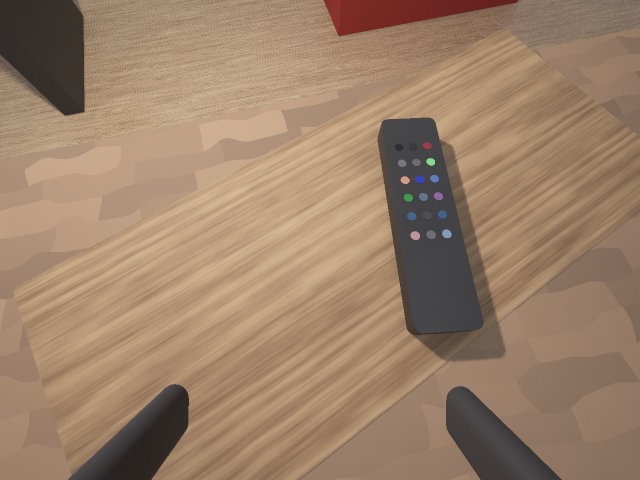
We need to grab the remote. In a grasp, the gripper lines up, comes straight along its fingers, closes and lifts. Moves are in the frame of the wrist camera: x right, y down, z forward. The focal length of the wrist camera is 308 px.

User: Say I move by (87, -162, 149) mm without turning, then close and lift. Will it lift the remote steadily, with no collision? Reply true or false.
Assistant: false

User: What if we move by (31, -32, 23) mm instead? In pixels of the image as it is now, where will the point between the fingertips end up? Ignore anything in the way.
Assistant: (403, 288)

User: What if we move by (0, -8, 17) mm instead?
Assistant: (317, 360)

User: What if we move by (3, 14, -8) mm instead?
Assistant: (328, 478)

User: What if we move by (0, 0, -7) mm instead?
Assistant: (317, 426)

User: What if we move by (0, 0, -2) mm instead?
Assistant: (317, 414)

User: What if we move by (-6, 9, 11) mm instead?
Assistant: (299, 421)

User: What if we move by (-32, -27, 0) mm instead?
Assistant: (206, 318)
